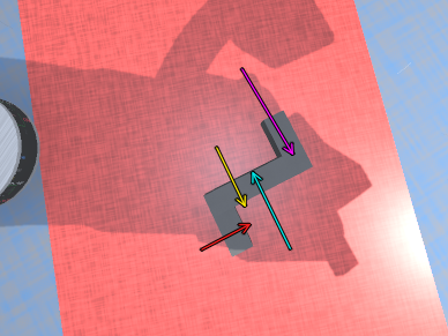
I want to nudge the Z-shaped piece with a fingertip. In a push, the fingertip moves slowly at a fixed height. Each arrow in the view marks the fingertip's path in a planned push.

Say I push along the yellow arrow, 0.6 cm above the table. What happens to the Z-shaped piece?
It slides, and turns counterclockwise by about 40° (seen from above).
